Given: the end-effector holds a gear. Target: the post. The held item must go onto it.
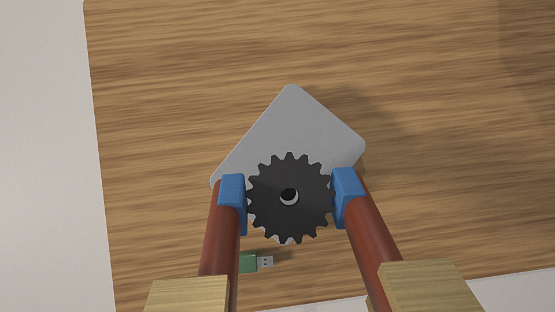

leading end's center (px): (288, 195)
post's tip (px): (287, 192)
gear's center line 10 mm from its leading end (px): (290, 197)
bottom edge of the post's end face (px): (287, 200)
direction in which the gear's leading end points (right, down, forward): [-0.01, 0.06, 1.00]
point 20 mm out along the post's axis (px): (291, 197)
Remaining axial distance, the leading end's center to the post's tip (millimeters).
Hard to tell when looking along the axis: roughly 0 to 11 mm. A look from the side would settle it.
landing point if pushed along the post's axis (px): (287, 194)
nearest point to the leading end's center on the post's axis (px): (288, 194)
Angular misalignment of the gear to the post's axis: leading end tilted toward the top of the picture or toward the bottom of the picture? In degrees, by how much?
1° down
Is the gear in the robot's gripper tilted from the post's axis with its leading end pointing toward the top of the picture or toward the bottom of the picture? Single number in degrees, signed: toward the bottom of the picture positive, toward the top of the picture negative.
1
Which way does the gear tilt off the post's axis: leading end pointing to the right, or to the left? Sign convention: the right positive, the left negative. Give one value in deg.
2
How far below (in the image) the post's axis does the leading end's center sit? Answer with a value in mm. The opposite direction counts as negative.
0.8
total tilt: 2°
